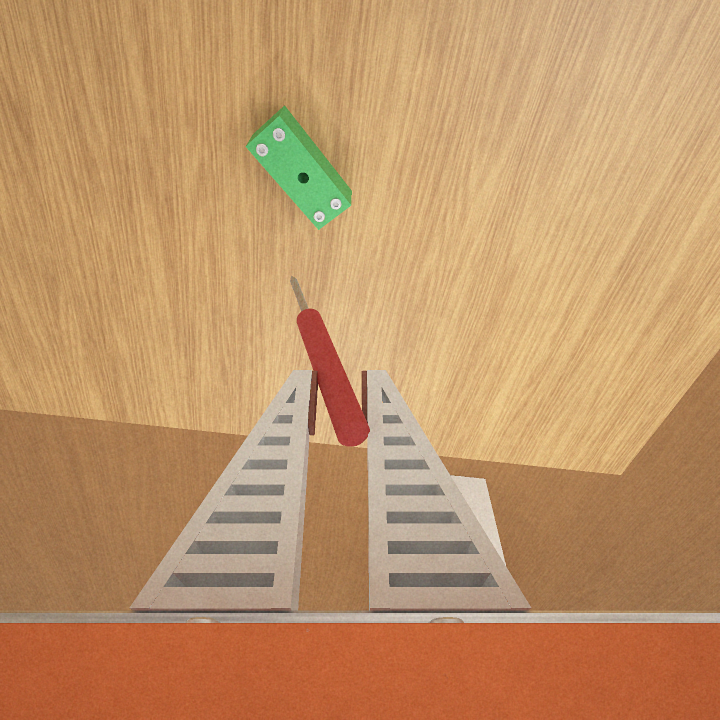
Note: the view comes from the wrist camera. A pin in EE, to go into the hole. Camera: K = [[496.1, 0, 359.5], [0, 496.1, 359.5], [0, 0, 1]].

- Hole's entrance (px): (303, 178)
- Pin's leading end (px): (291, 276)
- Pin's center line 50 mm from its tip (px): (326, 363)
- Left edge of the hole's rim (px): (297, 176)
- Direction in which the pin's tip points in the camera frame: [-0.28, -0.57, 0.77]
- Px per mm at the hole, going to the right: 2.2
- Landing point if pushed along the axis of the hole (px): (312, 180)
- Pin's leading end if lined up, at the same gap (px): (279, 272)
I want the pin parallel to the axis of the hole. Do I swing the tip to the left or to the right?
Right
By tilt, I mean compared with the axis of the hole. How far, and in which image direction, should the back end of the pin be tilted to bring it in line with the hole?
15° to the left
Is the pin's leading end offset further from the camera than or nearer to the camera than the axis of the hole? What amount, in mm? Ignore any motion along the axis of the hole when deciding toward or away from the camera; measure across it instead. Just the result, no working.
0 mm
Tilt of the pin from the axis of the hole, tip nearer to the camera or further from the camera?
Further
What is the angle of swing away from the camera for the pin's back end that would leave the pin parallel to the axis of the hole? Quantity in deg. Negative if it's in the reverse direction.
+7
